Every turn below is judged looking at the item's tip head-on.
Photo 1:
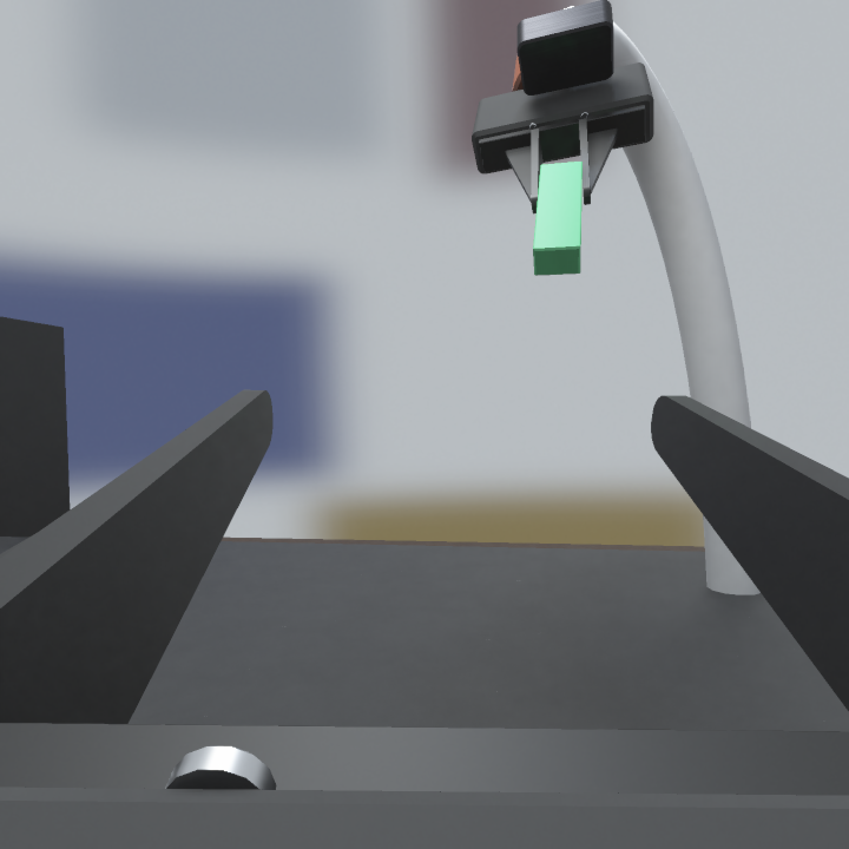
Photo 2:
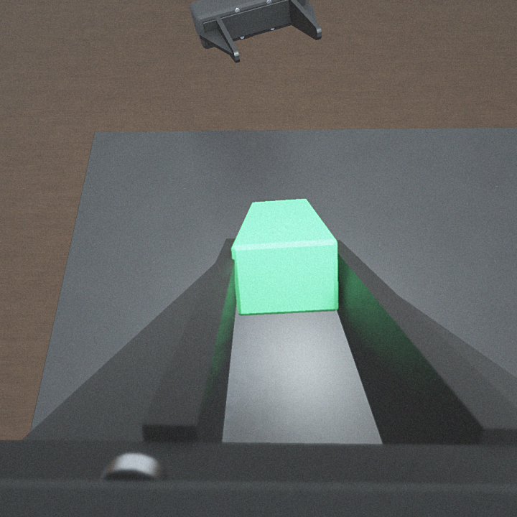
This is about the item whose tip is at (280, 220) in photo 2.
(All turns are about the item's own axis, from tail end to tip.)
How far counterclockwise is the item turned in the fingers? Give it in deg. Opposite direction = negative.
-5.0
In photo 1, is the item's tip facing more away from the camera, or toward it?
Toward
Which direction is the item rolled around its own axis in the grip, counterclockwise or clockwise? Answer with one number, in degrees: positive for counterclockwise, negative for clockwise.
-5.0
